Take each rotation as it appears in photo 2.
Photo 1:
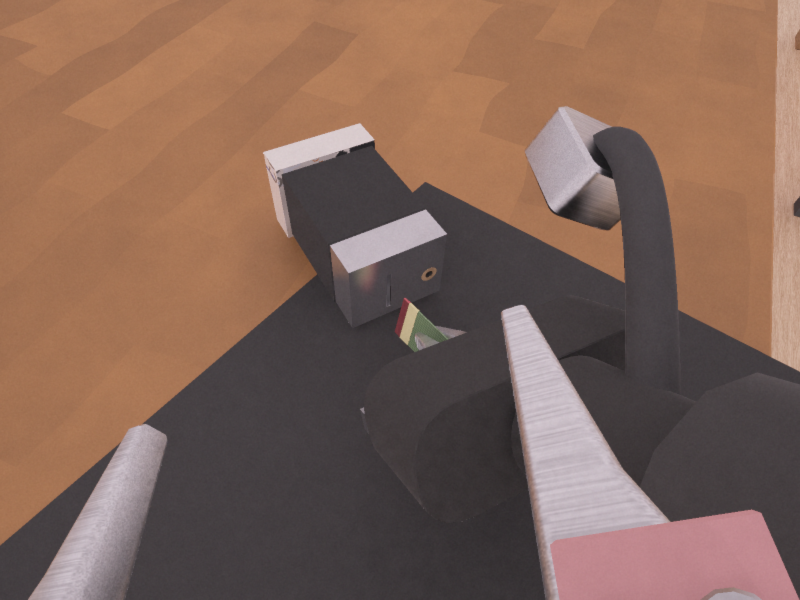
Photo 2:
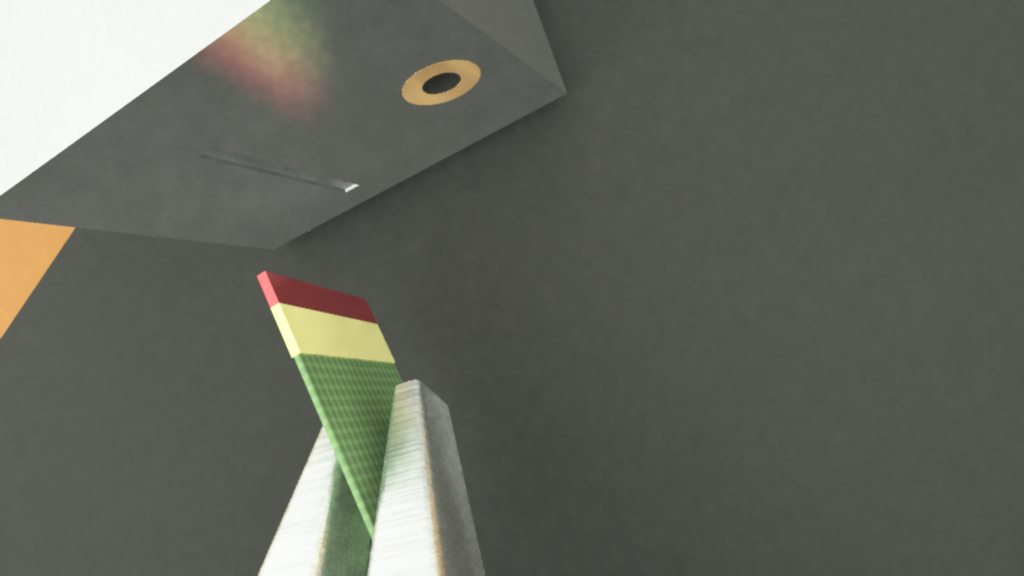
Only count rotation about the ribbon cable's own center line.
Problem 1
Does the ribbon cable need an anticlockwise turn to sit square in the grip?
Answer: yes
